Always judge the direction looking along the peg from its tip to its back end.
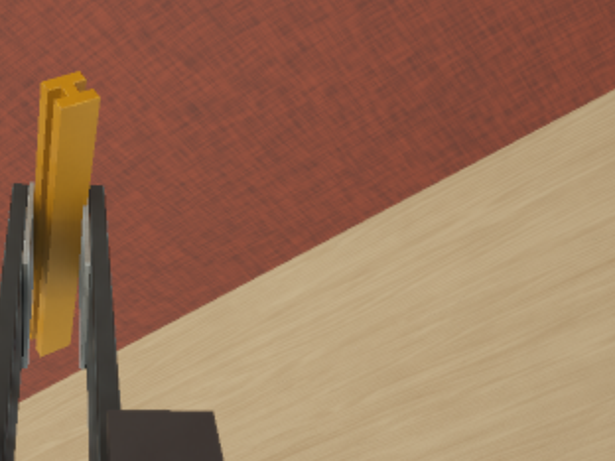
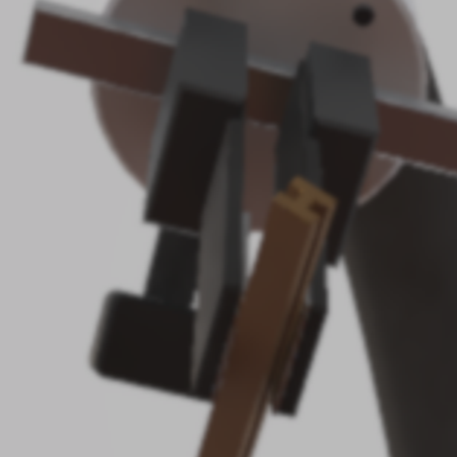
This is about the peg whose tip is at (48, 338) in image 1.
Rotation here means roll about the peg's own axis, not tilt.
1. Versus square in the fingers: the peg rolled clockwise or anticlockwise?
Clockwise

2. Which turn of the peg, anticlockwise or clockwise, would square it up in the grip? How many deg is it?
Anticlockwise, 28.1°
